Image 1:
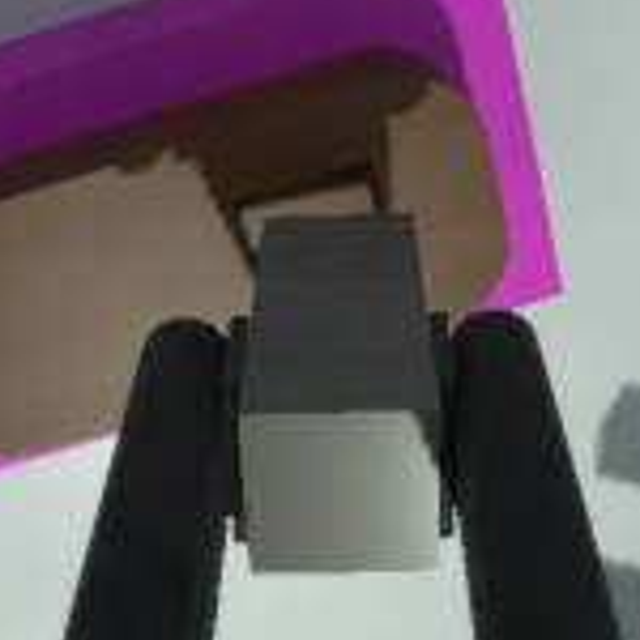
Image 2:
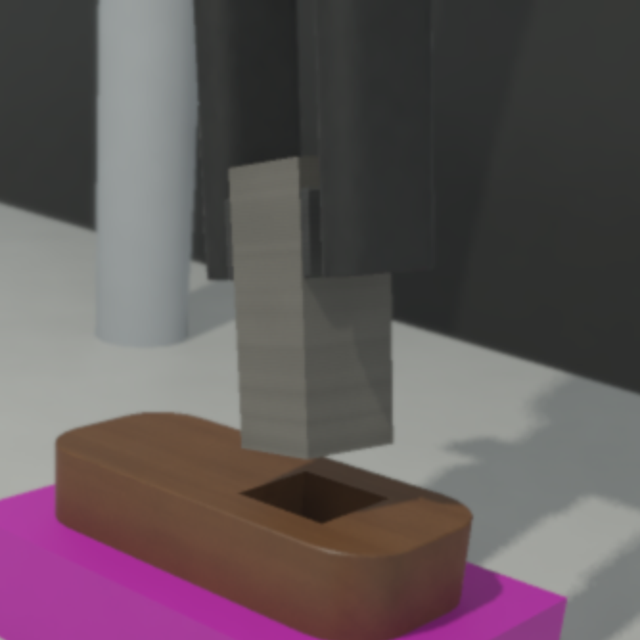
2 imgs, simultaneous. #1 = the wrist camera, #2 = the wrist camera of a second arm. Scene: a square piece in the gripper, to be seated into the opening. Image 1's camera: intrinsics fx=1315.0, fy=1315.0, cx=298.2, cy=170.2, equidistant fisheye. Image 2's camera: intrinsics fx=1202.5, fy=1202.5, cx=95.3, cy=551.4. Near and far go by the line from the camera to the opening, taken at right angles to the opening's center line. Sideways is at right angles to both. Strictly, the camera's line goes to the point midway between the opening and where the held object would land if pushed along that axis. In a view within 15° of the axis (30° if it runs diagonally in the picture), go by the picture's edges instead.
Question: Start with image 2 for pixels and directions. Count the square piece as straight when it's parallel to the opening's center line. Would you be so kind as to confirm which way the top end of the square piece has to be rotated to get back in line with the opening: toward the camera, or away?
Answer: Toward
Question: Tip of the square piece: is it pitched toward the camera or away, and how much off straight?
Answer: Toward, 8°
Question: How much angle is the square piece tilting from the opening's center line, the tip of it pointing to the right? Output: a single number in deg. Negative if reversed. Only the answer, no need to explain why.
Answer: +7
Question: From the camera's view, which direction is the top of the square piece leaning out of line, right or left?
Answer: Left
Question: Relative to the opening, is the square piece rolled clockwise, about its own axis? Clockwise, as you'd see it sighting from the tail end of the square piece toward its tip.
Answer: yes
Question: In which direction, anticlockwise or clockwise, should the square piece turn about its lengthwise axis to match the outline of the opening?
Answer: anticlockwise
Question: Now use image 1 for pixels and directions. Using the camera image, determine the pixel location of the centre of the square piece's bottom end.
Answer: (340, 282)
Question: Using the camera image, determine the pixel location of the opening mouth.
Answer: (319, 244)
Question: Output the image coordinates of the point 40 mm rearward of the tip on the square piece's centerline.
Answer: (341, 445)
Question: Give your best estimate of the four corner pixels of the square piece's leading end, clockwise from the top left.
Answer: (263, 216), (413, 212), (414, 344), (271, 348)
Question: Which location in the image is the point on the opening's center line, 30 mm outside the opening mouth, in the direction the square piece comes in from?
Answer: (363, 343)
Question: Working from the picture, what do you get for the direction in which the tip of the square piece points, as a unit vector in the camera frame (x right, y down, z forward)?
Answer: [0.03, -0.35, 0.94]
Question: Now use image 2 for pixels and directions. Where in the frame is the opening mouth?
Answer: (313, 496)
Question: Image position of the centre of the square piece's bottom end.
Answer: (316, 446)
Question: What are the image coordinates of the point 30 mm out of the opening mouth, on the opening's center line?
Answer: (327, 336)
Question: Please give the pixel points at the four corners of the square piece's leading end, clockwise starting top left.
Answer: (241, 448), (323, 434), (393, 443), (307, 459)
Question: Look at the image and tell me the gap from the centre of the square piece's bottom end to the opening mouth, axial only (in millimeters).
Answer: 10 mm
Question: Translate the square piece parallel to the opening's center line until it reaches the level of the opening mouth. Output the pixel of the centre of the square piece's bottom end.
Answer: (311, 498)
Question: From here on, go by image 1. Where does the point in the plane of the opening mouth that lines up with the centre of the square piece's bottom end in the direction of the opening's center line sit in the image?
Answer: (326, 251)
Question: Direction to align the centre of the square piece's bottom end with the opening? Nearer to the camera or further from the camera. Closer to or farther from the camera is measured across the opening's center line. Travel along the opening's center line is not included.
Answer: nearer
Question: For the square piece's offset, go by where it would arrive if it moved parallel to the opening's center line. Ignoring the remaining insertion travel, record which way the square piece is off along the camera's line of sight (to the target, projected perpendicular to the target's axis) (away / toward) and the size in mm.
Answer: Away, 1 mm
